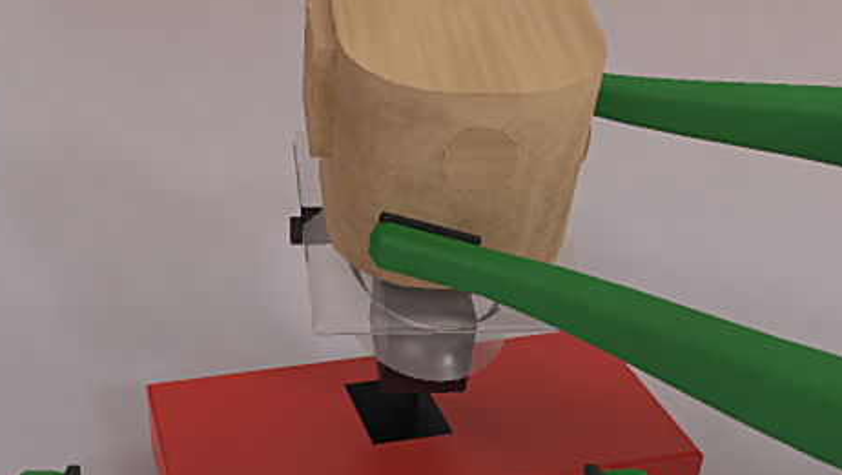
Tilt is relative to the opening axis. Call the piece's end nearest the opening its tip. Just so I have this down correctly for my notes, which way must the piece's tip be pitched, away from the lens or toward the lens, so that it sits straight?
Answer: Toward
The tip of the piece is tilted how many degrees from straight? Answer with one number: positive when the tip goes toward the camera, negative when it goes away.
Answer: -10°
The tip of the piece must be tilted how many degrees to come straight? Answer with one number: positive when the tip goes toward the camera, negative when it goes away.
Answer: +10°
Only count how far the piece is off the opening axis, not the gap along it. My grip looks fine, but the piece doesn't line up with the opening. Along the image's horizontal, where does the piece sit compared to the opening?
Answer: To the right of it.
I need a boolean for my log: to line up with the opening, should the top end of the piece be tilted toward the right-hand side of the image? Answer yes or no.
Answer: no
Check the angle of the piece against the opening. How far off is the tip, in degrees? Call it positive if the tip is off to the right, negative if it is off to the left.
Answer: -3°
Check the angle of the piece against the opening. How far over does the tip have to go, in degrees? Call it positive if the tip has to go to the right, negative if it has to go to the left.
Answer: +3°
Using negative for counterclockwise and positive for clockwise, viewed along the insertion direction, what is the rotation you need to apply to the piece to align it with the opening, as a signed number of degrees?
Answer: -9°
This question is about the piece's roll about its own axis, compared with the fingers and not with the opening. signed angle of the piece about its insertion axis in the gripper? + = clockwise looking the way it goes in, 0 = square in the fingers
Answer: -26°
